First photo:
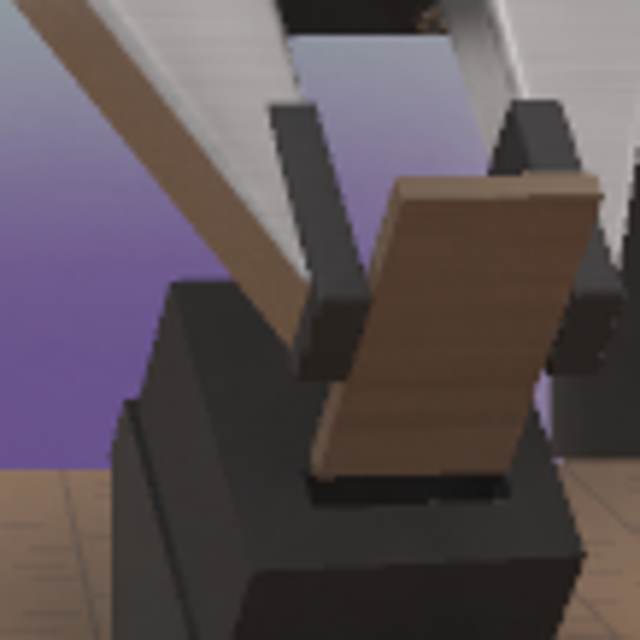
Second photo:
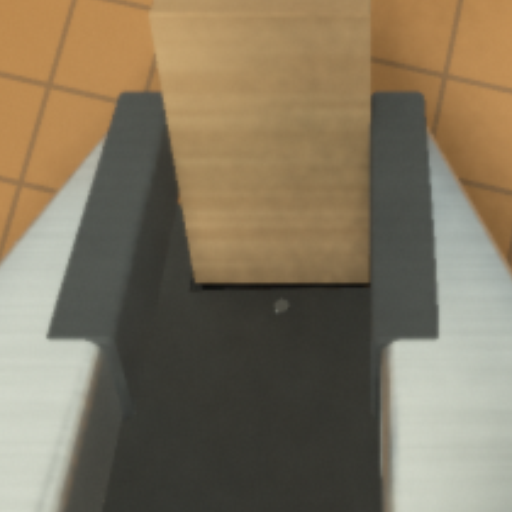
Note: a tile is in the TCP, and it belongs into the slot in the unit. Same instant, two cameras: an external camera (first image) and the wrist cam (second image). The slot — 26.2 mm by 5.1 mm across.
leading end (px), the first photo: (408, 464)
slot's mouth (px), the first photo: (409, 486)
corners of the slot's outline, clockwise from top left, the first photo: (303, 475), (504, 466), (514, 497), (313, 506)
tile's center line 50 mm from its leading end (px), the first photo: (499, 187)
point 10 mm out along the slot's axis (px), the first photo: (426, 433)
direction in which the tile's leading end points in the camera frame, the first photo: [-0.14, 0.67, 0.73]
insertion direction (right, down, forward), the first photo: [-0.14, 0.67, 0.73]
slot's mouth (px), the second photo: (283, 271)
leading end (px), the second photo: (283, 272)
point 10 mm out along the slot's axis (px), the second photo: (280, 228)
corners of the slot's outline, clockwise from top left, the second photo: (196, 257), (372, 254), (373, 285), (192, 288)
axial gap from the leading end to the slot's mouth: 2.2 mm
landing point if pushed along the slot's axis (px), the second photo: (284, 281)
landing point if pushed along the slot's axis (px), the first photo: (404, 475)

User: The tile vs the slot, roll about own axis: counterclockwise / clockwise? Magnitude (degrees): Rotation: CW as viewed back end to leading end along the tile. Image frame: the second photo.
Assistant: clockwise, 1 degree

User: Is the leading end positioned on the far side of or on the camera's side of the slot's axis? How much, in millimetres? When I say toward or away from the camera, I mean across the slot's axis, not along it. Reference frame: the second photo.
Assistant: camera's side, 1.7 mm

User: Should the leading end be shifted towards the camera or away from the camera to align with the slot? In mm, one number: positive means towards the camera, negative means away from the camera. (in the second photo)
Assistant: -1.7

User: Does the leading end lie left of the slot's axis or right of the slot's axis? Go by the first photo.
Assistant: left

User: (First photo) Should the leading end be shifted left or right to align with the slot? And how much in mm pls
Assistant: right, 0.9 mm
